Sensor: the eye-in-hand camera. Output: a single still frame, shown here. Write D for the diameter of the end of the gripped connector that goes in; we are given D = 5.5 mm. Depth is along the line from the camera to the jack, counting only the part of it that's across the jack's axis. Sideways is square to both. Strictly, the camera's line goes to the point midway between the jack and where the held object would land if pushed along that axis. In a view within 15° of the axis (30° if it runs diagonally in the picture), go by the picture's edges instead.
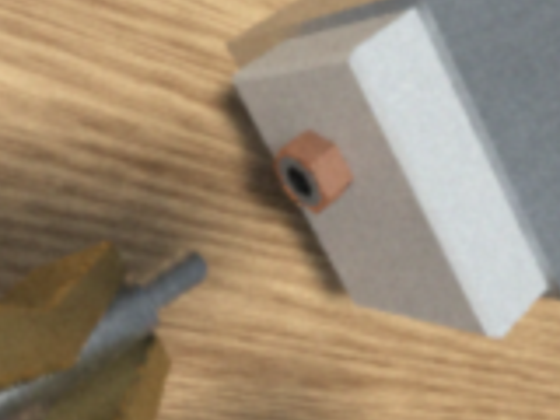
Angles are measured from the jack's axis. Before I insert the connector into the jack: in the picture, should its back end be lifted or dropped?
Dropped

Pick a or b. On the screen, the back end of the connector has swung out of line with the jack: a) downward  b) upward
b
